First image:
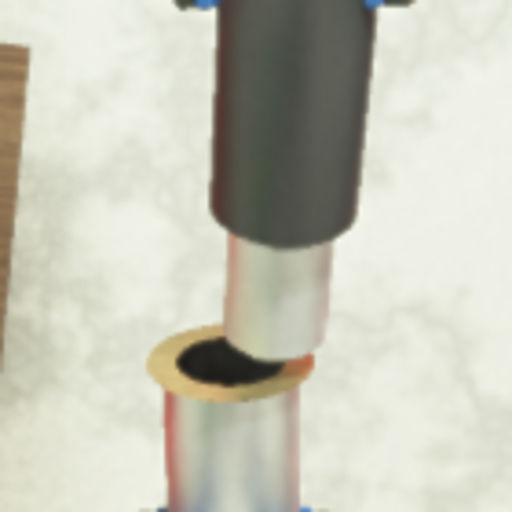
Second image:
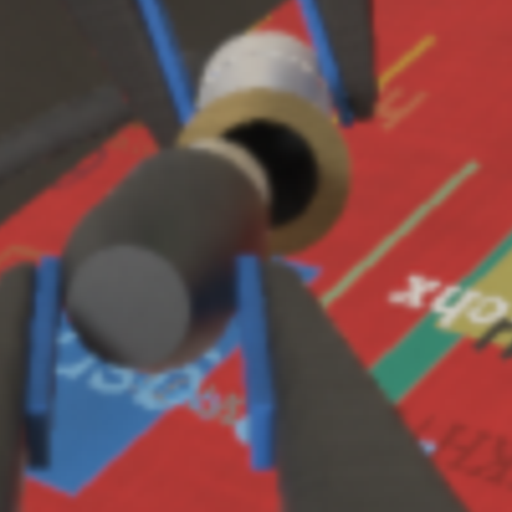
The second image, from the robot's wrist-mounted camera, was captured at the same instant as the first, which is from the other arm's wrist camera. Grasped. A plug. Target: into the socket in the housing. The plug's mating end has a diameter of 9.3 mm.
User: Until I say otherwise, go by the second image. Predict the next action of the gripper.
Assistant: Swing the plug's back end 6.8° right and 7.5° away from the camera, pivoting on its tip. Shift the plug 4 mm right and 1 mm towards the camera. Then guide it straight in.
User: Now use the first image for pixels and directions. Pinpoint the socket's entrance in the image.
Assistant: (230, 361)
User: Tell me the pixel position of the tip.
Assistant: (273, 340)
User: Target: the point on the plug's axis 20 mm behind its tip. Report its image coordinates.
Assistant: (287, 145)
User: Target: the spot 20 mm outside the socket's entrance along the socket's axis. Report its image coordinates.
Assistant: (226, 152)
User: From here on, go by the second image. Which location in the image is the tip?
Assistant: (215, 192)
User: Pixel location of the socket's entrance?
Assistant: (261, 174)
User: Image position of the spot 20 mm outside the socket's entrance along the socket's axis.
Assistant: (255, 260)
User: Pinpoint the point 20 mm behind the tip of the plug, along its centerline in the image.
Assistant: (175, 244)
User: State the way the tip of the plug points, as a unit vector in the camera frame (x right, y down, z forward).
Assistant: [0.19, -0.04, 0.98]
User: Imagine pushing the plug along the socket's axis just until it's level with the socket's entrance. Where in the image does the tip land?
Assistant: (216, 184)
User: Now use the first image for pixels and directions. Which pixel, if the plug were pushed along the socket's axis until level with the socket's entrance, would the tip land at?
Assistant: (274, 361)
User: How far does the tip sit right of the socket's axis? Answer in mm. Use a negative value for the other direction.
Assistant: 4
